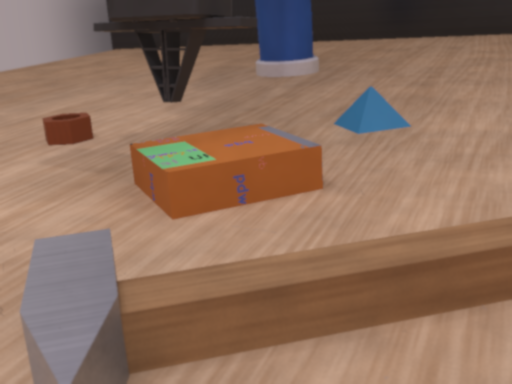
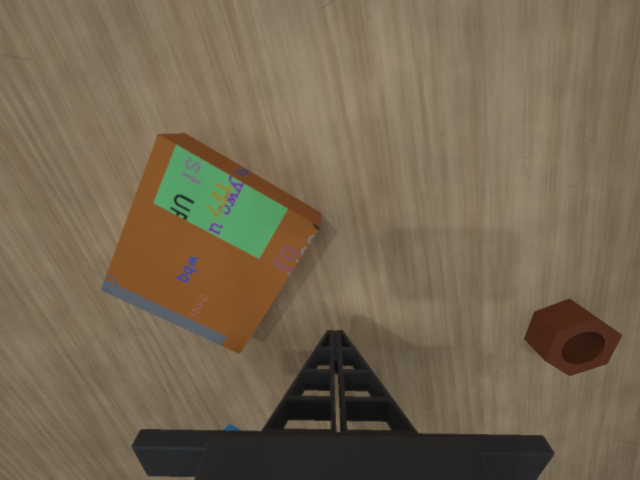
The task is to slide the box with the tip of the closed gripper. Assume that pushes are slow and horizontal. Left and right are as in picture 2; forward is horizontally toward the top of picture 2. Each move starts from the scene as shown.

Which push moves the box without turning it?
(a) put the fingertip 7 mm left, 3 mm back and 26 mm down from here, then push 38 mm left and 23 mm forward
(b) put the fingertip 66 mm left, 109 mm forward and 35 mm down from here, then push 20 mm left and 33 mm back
(a)
